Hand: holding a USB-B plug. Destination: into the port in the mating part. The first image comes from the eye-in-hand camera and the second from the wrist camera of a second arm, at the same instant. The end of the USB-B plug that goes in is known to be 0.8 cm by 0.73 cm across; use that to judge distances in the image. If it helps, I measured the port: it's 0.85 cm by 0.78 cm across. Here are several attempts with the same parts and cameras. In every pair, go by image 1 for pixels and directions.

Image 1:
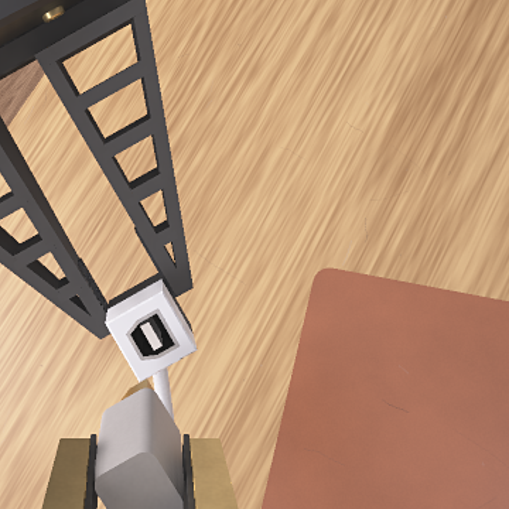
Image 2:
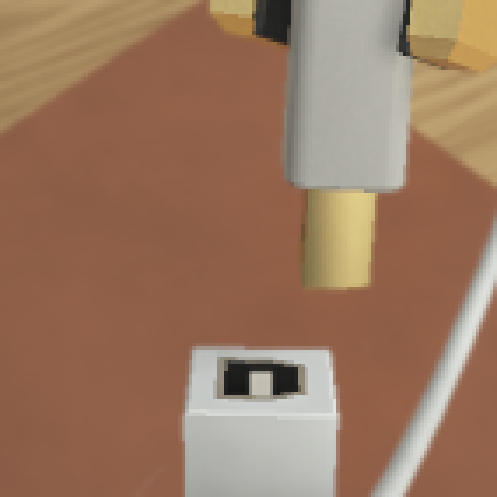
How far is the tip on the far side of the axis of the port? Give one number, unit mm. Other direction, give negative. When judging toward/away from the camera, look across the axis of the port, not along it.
11.8

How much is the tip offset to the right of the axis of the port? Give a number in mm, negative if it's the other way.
-2.5

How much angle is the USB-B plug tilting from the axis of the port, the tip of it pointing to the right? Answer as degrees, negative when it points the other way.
1.0
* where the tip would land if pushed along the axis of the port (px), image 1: [141, 388]
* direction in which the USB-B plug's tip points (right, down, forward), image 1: [0.02, -0.09, 1.00]

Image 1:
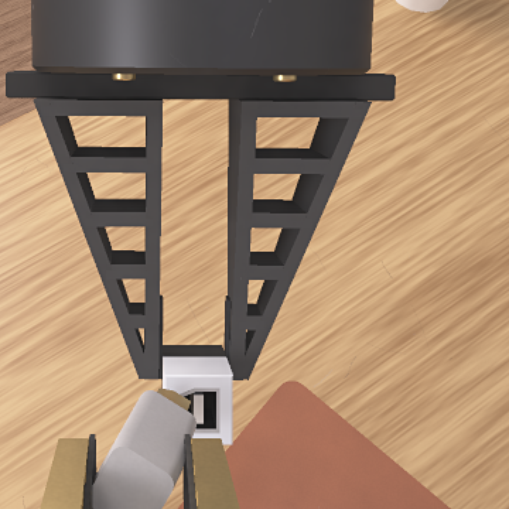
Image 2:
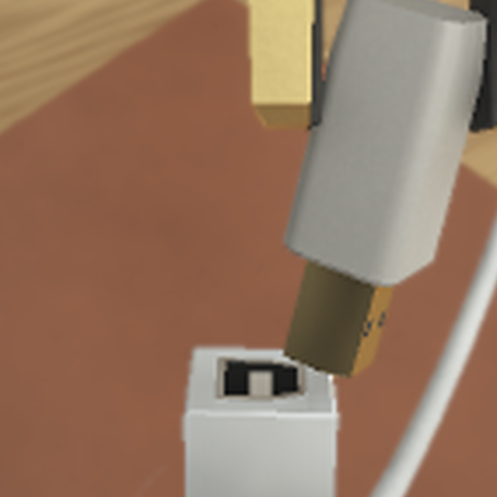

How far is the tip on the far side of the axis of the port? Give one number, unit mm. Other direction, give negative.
-3.1

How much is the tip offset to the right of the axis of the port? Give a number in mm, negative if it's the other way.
-6.6

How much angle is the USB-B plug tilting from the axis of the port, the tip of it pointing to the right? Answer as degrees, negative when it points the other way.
11.5
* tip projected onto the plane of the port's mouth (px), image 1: [167, 401]
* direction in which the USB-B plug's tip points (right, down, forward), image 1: [0.20, -0.04, 0.98]

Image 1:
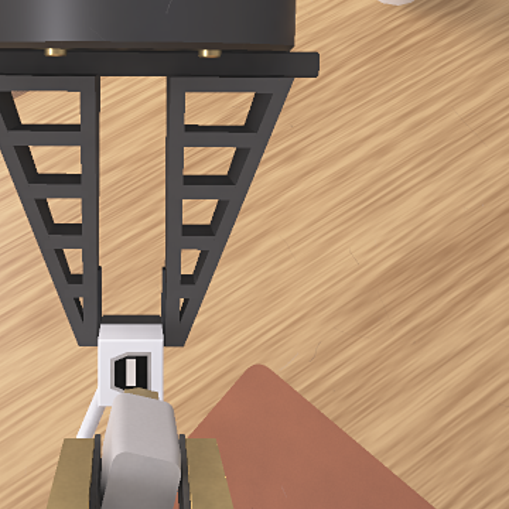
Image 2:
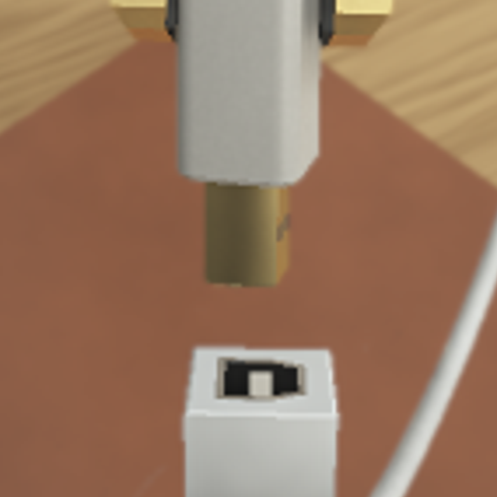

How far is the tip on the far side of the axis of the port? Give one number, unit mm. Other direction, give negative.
3.4

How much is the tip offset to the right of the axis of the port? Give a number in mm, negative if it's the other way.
1.6

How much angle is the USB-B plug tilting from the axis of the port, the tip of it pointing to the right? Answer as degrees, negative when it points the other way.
-0.7
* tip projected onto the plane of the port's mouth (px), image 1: [137, 388]
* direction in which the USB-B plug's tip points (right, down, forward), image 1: [-0.02, -0.05, 1.00]

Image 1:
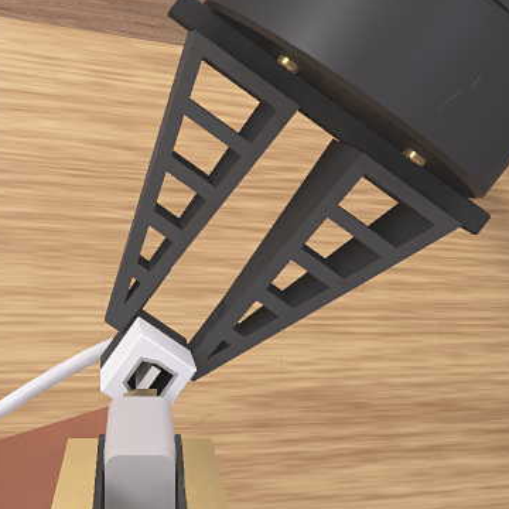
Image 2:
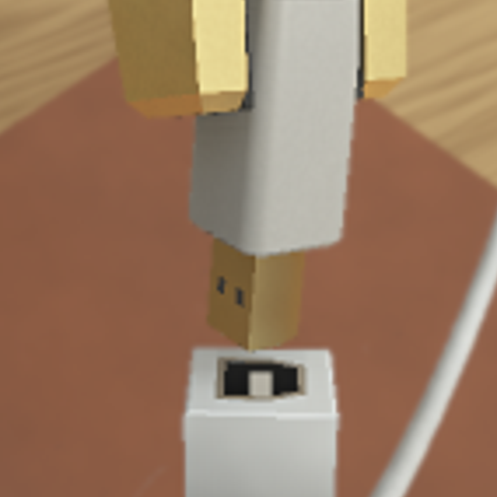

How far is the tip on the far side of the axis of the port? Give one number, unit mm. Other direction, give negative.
4.0

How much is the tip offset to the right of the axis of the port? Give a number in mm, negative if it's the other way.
-2.6

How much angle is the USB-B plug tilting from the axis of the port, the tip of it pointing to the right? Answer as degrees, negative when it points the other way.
2.5
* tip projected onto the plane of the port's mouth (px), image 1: [139, 400]
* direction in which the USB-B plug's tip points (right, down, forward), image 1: [0.00, -0.05, 1.00]

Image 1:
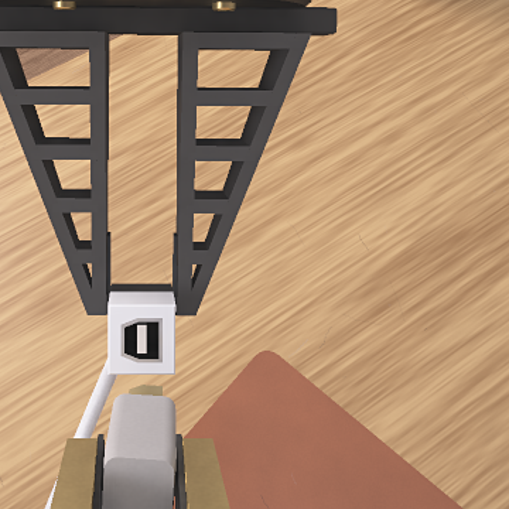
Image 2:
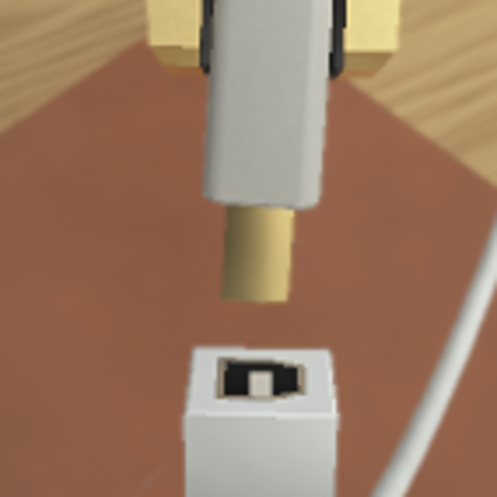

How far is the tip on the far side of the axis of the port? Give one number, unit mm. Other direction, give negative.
12.2

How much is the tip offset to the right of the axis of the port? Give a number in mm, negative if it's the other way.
0.6

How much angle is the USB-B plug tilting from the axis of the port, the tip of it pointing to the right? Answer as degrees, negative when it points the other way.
2.3
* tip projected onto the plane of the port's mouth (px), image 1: [145, 393]
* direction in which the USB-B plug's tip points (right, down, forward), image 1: [0.04, -0.08, 1.00]
